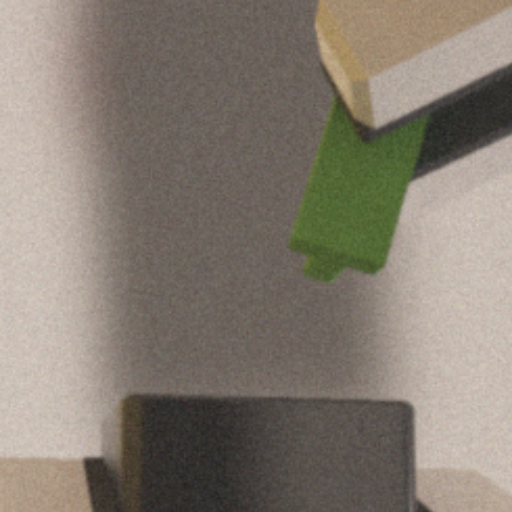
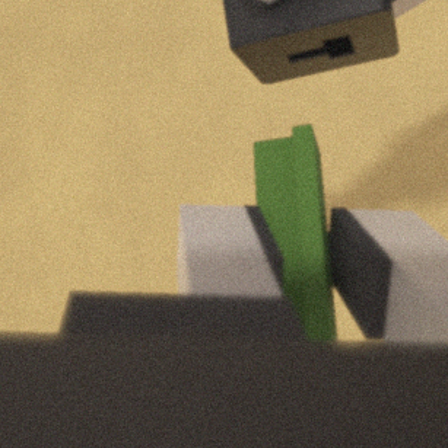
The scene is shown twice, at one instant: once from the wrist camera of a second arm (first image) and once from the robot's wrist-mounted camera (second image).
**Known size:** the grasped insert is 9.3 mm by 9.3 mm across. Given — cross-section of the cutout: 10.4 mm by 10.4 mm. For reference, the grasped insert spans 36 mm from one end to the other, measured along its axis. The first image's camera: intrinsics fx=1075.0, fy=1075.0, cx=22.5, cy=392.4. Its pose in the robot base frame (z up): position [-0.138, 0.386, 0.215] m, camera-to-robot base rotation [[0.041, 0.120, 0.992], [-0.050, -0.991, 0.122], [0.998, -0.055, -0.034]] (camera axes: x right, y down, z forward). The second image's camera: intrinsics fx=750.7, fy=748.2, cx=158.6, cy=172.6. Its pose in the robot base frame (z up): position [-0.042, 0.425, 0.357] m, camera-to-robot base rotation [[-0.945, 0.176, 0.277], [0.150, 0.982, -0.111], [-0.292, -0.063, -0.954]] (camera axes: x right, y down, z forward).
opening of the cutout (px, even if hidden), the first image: [241, 411]
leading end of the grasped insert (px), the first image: [326, 268]
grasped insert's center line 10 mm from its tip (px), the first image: [353, 180]
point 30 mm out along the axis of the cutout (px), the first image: [242, 107]
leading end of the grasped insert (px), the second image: [285, 141]
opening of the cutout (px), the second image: [319, 52]
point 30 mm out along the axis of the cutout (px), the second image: [351, 232]
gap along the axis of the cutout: 15.7 mm
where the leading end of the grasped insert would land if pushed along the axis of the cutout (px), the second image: [269, 43]
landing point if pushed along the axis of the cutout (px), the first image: [327, 420]
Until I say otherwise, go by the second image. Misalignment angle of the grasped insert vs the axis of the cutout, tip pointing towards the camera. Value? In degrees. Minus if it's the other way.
-17
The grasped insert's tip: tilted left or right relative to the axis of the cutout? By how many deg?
4 degrees right
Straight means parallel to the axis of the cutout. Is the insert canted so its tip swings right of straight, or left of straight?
Right
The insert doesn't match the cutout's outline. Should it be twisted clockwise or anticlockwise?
anticlockwise
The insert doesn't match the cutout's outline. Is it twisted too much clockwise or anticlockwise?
clockwise
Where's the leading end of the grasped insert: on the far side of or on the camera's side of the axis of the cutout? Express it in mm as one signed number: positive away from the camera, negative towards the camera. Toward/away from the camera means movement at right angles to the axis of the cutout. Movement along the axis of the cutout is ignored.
-9.1
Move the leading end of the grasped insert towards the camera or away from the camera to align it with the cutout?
away
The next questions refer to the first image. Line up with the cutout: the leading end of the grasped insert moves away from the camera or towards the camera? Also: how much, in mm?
8.5 mm towards
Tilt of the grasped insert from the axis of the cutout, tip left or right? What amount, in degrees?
16 degrees left
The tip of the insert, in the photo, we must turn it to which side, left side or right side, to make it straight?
right
